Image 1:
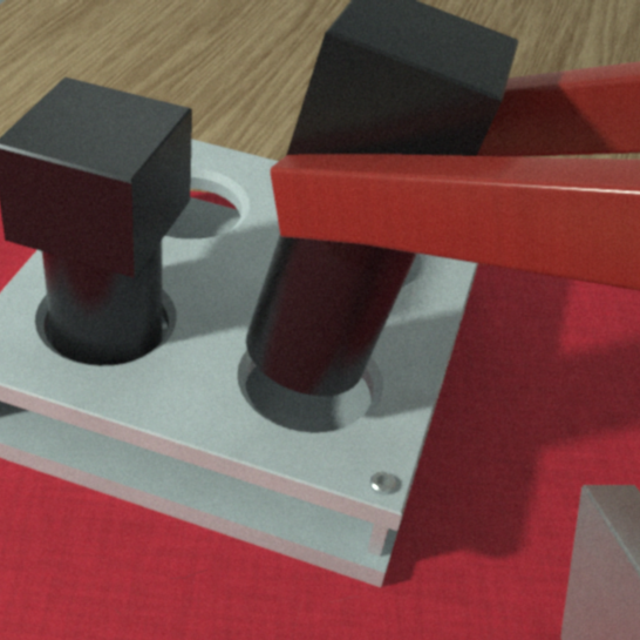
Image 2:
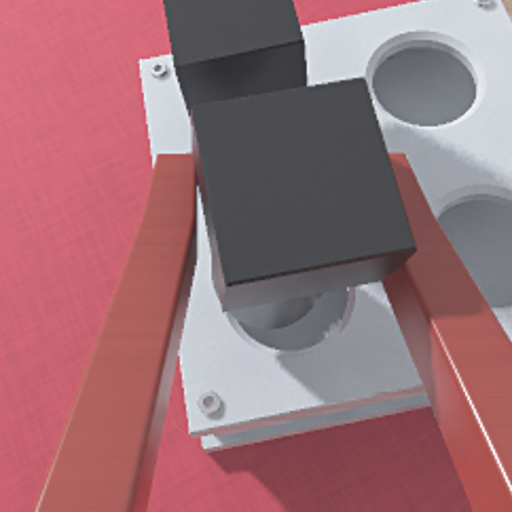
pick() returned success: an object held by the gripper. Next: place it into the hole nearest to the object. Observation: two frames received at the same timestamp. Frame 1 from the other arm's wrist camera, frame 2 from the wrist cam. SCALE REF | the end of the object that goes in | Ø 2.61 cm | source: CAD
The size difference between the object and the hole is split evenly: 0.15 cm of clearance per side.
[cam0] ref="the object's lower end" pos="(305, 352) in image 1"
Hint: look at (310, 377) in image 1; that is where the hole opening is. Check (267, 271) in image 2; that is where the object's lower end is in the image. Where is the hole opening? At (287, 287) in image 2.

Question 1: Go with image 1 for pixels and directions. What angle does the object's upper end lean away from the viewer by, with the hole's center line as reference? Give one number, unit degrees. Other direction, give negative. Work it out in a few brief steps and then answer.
If it were straight, the object would be seen about 46° from end-on
It's seen about 52° from end-on
Its upper end leans 52 - 46 = 6° away from the viewer, so its bottom points toward the viewer
Answer: +6
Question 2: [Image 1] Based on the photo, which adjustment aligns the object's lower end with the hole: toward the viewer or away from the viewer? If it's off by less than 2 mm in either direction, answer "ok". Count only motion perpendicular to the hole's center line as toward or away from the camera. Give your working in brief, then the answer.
Image 1: bottom at (305, 352), hole at (310, 377)
Image 2: bottom at (267, 271), hole at (287, 287)
Let g be the gap along the axis, d the offset away from image 1's camera, and s the offset to the right in image 1
s ≈ -1.9 mm
In image 1 it looks 5.1 mm out along the axis: 0.7 g + 0.71 d = 5.1
In image 2 it looks -4.1 mm across the axis (right is positive): 0.97 d + 0.24 s = -4.1
Solving: g = 11.1 mm, d = -3.8 mm
Answer: away
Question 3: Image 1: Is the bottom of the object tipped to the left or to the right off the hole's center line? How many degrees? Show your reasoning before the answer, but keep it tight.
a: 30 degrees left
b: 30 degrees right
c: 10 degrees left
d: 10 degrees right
Bottom at (305, 352)
50 mm back along its center line: (384, 148)
If it were straight, that would be at (334, 149)
The difference has a component of 50.1 px to the right
At about 5.64 px/mm, that's 50.1 / 5.64 = 8.9 mm
Its upper end leans asin(8.9 / 50) = 10° that way, so its bottom points to the left
Answer: c
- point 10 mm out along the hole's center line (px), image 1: (315, 345)
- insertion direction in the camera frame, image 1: [-0.07, 0.71, 0.70]
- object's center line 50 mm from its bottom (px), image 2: (286, 212)
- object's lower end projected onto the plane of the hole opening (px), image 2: (270, 286)
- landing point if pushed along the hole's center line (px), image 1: (299, 388)
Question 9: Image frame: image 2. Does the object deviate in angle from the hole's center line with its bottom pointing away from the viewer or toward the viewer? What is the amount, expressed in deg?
away, 9 degrees
